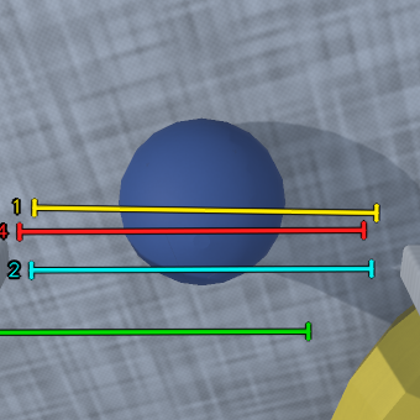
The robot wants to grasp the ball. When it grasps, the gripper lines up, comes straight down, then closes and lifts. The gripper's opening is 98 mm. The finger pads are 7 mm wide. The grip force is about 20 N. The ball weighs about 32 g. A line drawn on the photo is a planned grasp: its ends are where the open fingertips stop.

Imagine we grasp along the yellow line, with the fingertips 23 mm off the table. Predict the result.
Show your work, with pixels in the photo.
Open fingertips: (34, 207) and (376, 212)
Way in: clear.
The fingers overlap it by 24 mm from their tips.
Width at the pads: 46 mm
Once gripped, the pads press on it head-on.
Weight: about 32 g
Center of mass: (202, 201), 3 mm horizontally from the middle of where it's gripped
The pads can hold that.
Answer: It's held firmly, and lifts cleanly.
